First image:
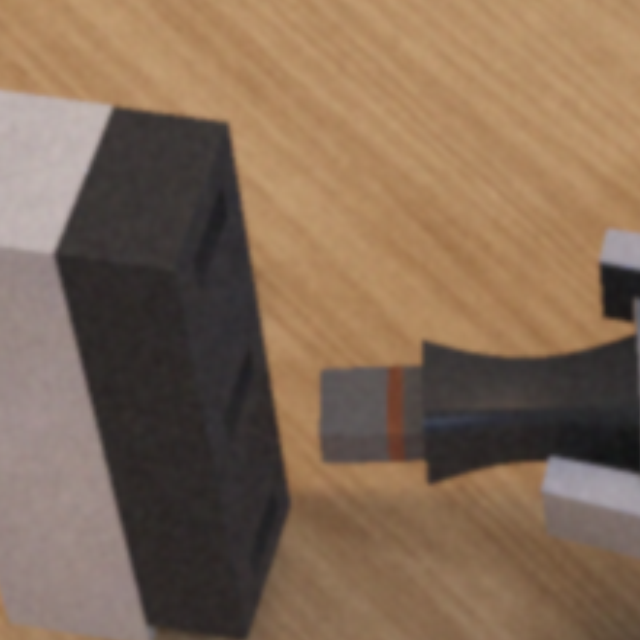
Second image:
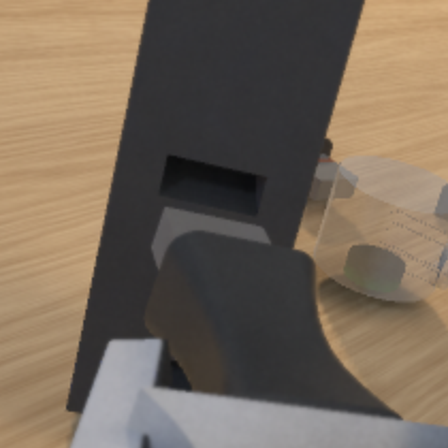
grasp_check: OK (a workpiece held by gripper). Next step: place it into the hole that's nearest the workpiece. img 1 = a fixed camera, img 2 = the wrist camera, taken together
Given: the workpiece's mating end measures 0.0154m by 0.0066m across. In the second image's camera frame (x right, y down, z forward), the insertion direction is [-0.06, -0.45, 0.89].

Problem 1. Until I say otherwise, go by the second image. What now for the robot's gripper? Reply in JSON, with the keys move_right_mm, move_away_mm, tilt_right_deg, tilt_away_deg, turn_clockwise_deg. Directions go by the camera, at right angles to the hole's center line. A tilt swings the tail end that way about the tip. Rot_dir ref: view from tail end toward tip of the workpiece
{"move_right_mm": 0.3, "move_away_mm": -2.2, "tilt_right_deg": -13, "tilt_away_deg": -3, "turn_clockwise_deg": -5}
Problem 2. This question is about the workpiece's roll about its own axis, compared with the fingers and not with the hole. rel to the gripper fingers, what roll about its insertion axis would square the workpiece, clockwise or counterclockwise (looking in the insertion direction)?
counterclockwise
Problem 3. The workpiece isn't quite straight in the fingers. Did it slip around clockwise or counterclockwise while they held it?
It slipped around clockwise, 23 degrees.
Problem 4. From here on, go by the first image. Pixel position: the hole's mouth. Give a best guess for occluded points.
(239, 395)
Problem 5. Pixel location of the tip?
(321, 416)
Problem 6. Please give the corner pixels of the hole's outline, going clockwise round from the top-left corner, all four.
(249, 344), (254, 373), (228, 447), (223, 418)
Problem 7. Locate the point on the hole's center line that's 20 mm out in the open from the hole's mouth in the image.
(358, 413)
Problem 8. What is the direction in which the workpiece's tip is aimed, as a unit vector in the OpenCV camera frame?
[-1.00, 0.03, -0.01]
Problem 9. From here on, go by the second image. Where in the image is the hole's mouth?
(212, 186)
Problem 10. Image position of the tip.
(206, 235)
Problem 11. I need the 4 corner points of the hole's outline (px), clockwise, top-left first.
(167, 154), (267, 176), (256, 217), (158, 195)
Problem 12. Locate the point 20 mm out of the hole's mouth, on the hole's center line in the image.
(208, 241)
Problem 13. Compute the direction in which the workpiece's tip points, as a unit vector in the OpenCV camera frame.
[-0.28, -0.49, 0.82]
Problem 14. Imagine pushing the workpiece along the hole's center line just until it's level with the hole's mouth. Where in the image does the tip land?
(209, 198)
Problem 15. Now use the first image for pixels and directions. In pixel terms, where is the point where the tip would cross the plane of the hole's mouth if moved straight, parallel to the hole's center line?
(240, 404)
